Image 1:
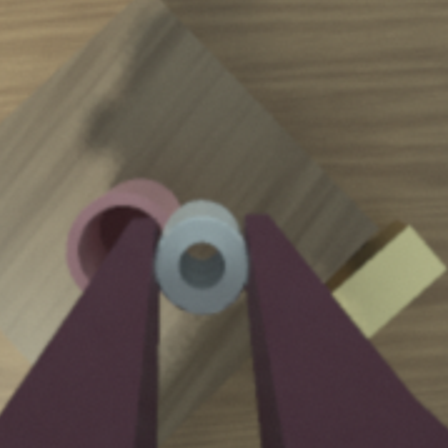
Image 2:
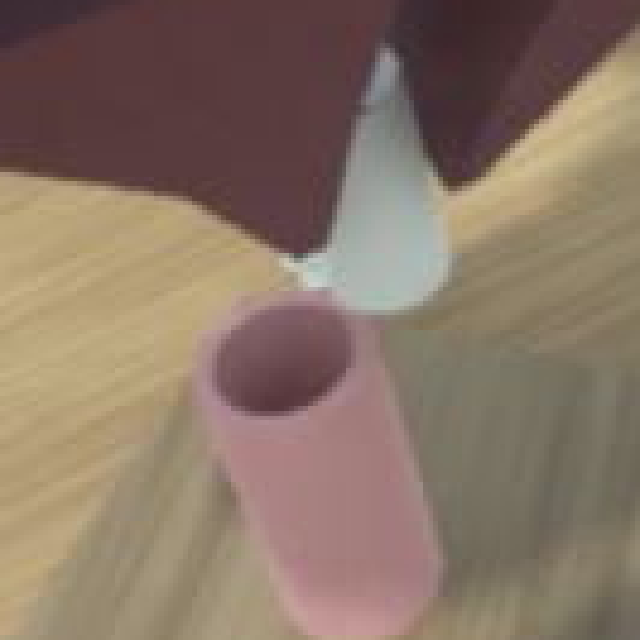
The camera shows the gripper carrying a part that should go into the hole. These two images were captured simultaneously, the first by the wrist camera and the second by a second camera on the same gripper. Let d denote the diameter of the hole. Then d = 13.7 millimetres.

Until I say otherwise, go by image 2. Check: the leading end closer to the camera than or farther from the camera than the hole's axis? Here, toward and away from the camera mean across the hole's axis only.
Farther
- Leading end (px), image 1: (201, 239)
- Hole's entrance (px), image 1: (122, 250)
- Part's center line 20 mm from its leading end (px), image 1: (201, 262)
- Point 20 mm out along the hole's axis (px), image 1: (106, 274)
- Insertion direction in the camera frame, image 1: [-0.01, 0.10, 1.00]
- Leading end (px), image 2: (388, 268)
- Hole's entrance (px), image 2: (282, 357)
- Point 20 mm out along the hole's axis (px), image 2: (224, 197)
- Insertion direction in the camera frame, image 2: [0.22, 0.77, 0.59]
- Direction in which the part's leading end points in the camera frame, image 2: [0.22, 0.77, 0.59]
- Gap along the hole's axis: 3.3 mm
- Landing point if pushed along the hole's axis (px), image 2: (395, 292)
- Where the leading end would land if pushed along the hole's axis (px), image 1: (201, 236)
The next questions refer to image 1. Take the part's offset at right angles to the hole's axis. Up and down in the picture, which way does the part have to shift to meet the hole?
Down
